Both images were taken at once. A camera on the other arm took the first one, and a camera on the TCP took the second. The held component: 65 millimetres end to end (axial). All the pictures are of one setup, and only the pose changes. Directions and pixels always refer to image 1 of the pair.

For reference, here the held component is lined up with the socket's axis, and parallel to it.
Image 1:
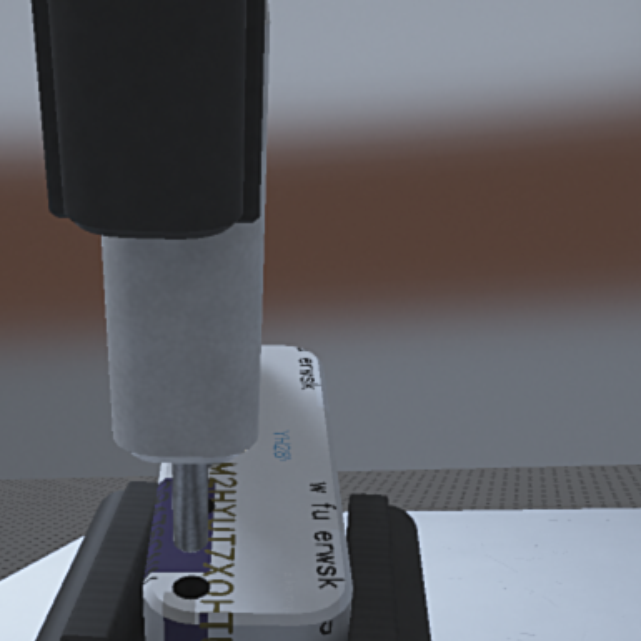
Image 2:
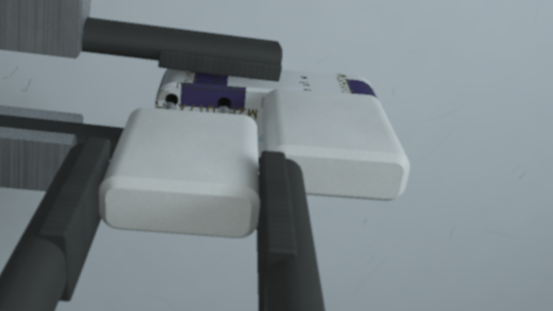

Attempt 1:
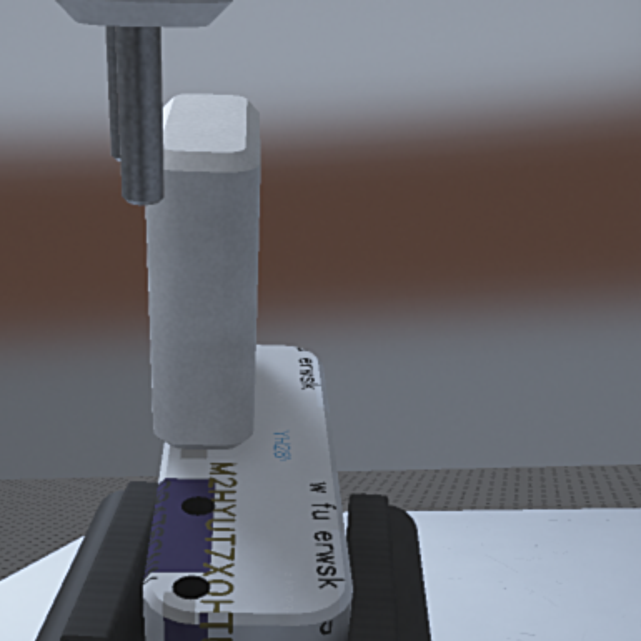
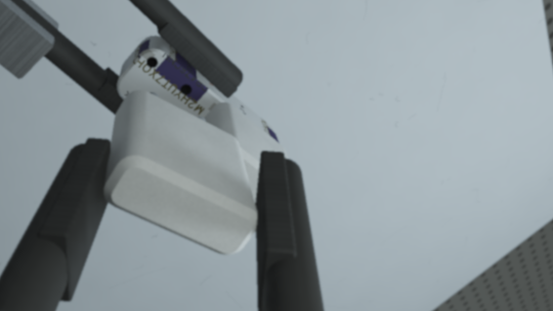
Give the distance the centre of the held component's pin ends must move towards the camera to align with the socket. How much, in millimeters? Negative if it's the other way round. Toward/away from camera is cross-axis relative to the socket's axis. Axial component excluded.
0
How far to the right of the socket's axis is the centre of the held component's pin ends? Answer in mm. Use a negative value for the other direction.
-6
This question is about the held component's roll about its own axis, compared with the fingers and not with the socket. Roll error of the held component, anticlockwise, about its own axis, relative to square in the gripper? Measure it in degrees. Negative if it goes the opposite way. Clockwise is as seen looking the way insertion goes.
-28
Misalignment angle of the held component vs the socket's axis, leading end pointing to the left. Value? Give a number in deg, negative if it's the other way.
0
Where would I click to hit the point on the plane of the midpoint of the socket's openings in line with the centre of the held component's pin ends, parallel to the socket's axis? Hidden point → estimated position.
(150, 547)

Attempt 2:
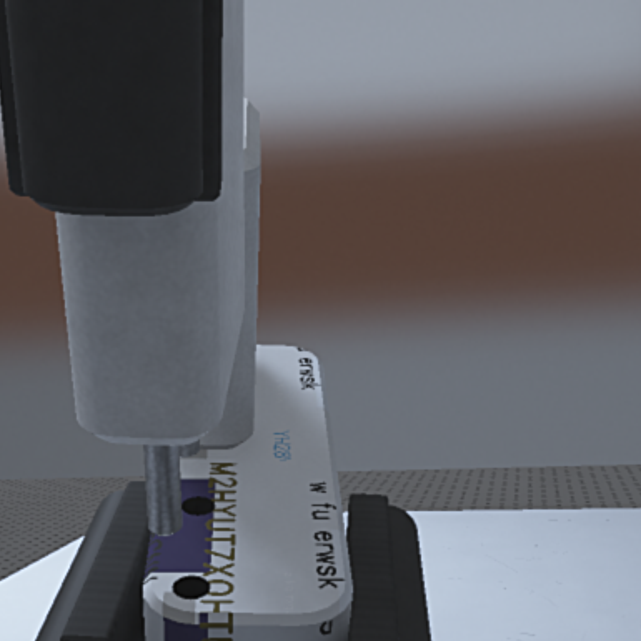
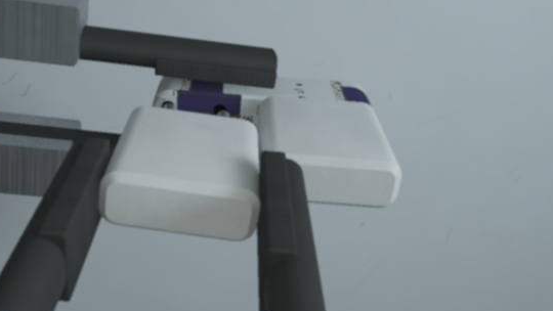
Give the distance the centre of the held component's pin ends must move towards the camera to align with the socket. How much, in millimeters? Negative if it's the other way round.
2
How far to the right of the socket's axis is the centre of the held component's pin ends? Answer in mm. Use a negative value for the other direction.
-2
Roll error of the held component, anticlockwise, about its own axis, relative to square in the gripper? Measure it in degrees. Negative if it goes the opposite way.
-4
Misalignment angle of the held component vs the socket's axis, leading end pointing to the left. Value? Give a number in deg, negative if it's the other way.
-1
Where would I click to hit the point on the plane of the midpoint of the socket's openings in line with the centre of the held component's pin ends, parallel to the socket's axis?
(177, 537)

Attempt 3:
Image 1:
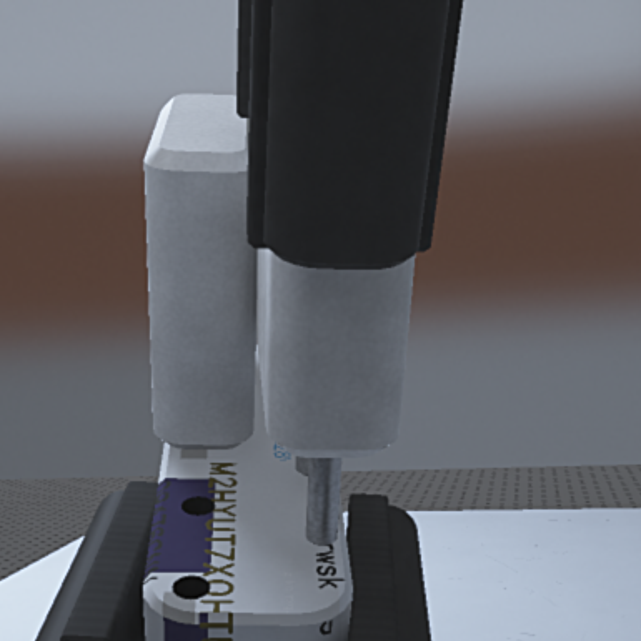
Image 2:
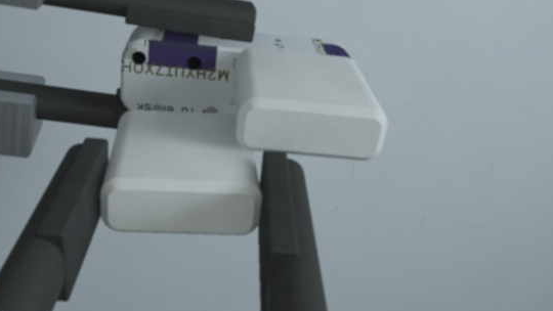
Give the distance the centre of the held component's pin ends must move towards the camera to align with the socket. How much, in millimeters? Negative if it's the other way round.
8
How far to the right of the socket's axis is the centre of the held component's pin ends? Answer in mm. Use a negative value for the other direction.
17
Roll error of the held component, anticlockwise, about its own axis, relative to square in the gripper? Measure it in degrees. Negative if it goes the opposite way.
0
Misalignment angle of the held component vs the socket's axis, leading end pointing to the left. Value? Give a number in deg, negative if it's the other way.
-1
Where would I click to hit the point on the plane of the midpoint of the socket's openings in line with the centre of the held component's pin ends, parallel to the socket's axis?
(314, 515)
